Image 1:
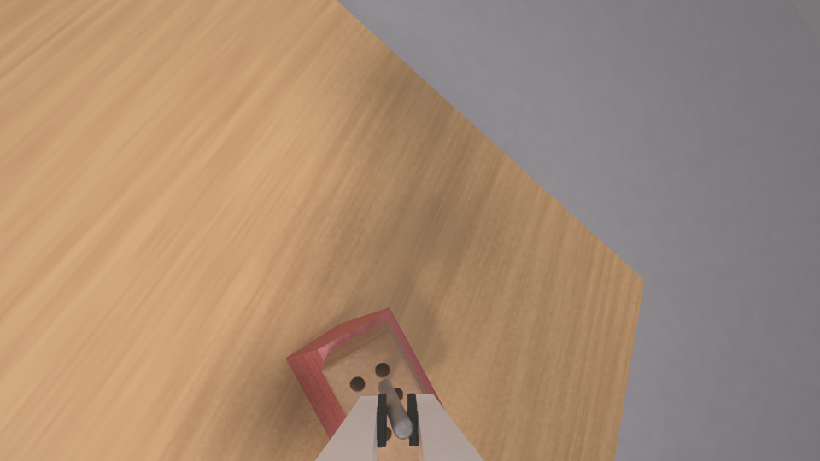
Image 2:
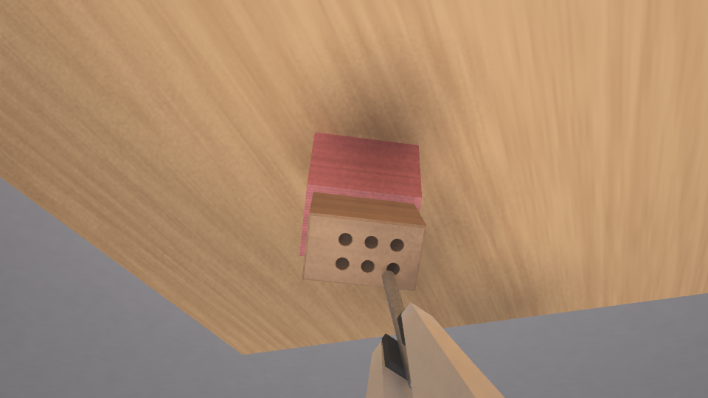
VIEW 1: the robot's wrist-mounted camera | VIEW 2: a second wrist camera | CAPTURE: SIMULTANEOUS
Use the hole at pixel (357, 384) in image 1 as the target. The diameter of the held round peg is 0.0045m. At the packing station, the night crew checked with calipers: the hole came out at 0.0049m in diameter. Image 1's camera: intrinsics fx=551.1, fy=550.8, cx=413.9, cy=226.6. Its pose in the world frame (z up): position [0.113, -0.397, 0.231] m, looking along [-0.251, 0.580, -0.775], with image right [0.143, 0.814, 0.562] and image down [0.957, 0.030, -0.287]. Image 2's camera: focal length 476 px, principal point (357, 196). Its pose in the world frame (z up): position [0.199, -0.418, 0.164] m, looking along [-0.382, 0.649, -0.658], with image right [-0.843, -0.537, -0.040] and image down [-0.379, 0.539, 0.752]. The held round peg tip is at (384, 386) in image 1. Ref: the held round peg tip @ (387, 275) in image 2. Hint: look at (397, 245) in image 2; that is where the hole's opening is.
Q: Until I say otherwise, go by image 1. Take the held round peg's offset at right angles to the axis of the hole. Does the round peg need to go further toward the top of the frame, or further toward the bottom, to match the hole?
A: Further toward the bottom
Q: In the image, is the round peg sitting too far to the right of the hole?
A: Yes
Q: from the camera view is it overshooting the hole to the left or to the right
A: to the right
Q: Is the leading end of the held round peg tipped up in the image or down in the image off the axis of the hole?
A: Down
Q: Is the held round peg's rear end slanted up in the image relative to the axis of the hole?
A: Yes
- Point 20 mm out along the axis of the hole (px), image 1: (355, 402)
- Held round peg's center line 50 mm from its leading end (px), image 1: (401, 426)
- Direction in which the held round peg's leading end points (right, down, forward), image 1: [-0.13, 0.10, 0.99]
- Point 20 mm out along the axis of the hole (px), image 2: (404, 267)
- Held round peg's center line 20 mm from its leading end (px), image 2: (396, 307)
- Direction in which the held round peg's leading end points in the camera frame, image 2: [-0.08, -0.34, 0.94]
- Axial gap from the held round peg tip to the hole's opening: 9 mm
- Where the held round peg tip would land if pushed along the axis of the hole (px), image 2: (385, 266)
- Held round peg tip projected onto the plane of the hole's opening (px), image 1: (384, 379)
